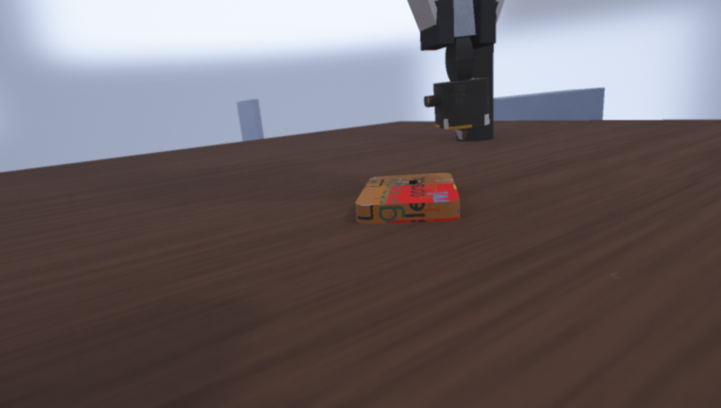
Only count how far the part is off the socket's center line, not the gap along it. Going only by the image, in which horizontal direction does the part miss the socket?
Rightward
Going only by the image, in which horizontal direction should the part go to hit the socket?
Leftward
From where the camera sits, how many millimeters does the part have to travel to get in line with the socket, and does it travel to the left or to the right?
30.9 mm, to the left
